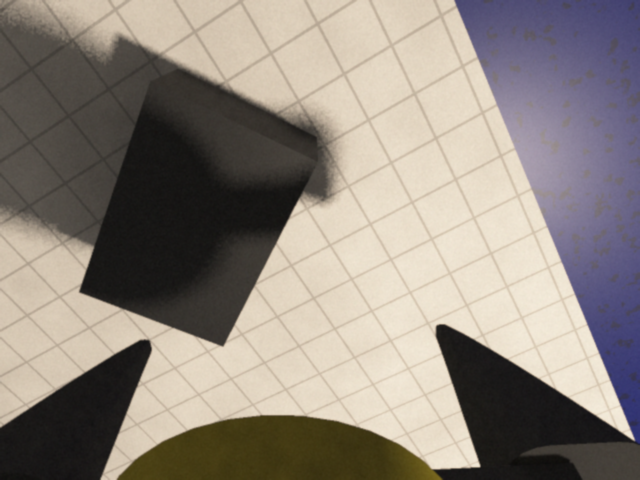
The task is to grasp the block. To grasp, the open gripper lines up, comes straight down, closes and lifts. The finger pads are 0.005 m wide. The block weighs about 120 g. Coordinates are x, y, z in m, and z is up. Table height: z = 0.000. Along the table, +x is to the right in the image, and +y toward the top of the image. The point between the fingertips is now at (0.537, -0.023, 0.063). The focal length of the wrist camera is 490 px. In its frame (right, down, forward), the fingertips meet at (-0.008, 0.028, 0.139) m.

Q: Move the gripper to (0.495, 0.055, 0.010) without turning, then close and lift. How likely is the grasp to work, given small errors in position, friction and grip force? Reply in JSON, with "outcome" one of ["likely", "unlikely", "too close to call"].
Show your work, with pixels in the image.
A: Open fingertips: (28, 38) and (286, 23)
Their height above the table: 0.010 m
Way in: clear.
Between the pads: nothing. They close 0.010 m to the side of it.
Answer: {"outcome": "unlikely"}

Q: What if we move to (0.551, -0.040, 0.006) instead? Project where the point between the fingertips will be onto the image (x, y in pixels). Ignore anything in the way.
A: (333, 287)

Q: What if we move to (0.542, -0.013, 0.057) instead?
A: (311, 296)

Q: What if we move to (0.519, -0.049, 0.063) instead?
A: (236, 409)
